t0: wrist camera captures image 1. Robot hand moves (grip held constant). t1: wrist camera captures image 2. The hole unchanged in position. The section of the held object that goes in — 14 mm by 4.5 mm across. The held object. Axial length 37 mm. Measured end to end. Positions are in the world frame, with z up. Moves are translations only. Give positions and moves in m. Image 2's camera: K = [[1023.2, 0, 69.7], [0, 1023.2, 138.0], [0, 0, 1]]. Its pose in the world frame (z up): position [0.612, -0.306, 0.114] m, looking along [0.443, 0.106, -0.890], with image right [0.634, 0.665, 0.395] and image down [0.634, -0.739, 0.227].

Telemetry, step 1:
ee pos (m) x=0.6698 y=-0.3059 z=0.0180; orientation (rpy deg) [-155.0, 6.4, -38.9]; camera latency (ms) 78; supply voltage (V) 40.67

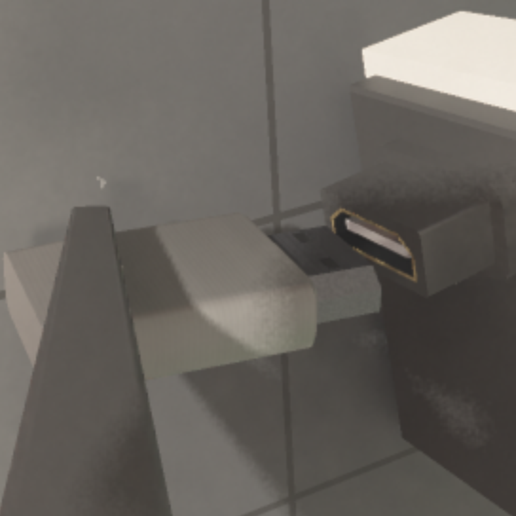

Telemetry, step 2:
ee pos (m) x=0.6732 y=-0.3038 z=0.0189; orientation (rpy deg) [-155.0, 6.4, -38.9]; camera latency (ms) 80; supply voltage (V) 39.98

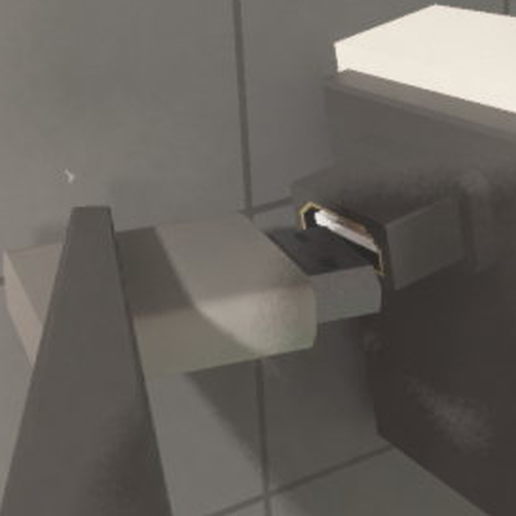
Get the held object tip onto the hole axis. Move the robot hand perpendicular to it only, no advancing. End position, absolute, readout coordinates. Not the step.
x=0.6735 y=-0.3040 z=0.0124
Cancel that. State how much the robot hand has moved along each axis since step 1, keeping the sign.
x=0.0034 y=0.0021 z=0.0009
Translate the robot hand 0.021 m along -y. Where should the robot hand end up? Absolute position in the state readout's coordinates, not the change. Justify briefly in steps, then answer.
Now at x=0.6732 y=-0.3038 z=0.0189
Move by x=0.0000 y=-0.0210 z=0.0000
x: 0.6732 + 0.0000 = 0.6732
y: -0.3038 - 0.0210 = -0.3248
z: 0.0189 + 0.0000 = 0.0189
Final answer: x=0.6732 y=-0.3248 z=0.0189
